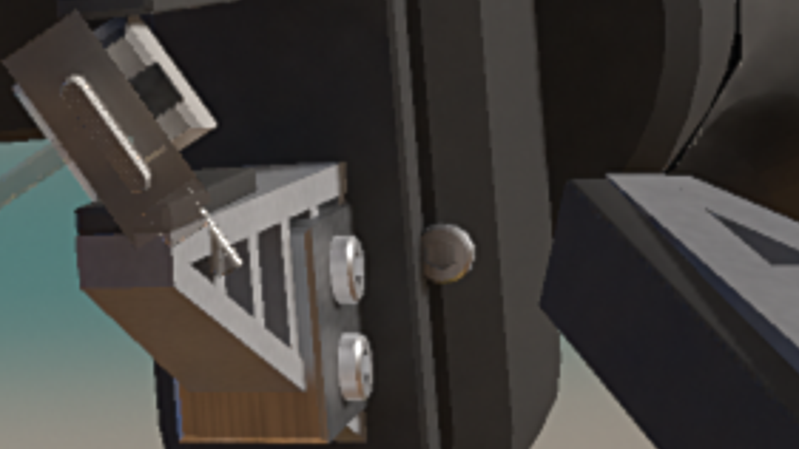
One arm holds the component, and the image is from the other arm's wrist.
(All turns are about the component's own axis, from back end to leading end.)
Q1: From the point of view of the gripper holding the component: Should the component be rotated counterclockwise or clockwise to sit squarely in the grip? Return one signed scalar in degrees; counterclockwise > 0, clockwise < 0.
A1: 30
